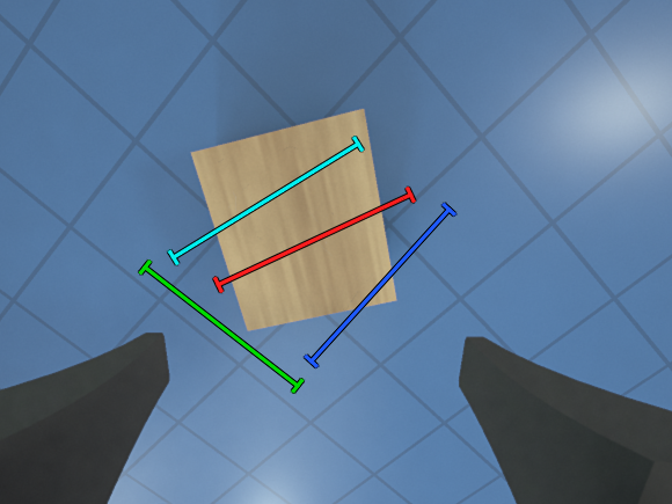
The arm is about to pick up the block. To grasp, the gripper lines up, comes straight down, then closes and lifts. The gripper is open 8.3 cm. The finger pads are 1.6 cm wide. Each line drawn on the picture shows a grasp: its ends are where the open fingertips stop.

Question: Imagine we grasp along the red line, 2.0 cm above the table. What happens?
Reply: It's held firmly, and lifts cleanly.
